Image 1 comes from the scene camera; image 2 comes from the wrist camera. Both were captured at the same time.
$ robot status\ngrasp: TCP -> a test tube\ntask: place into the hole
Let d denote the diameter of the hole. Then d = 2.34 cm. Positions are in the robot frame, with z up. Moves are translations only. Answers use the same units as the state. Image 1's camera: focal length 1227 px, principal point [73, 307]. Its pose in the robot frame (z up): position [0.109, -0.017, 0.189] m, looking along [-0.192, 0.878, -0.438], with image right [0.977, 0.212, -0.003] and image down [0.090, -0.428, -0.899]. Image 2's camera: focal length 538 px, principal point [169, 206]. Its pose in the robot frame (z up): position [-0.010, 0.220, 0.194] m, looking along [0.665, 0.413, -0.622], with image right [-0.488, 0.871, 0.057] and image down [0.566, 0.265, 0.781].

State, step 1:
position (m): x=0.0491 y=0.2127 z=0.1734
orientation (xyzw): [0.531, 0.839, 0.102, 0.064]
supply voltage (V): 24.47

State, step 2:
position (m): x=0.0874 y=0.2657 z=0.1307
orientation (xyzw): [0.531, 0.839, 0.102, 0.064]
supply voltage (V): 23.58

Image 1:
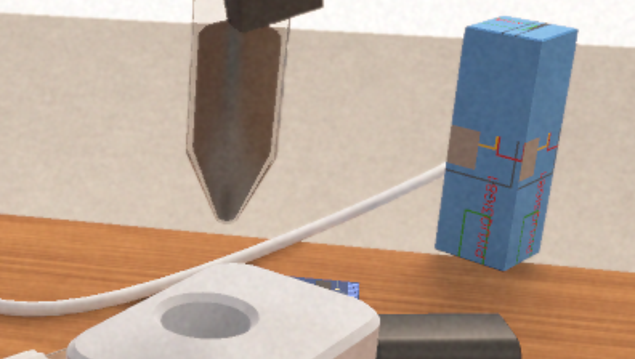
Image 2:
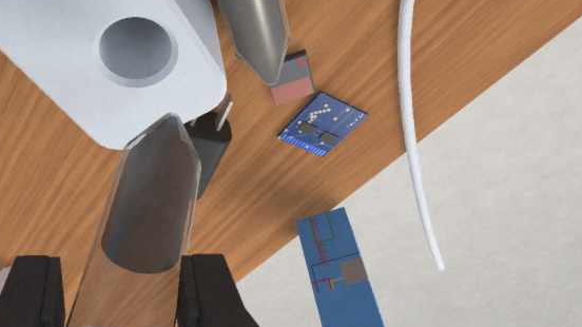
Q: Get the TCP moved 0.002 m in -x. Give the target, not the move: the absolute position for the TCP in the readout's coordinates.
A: x=0.0854 y=0.2657 z=0.1307

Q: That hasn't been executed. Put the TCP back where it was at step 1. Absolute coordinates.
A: x=0.0491 y=0.2127 z=0.1734

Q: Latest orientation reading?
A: [0.531, 0.839, 0.102, 0.064]
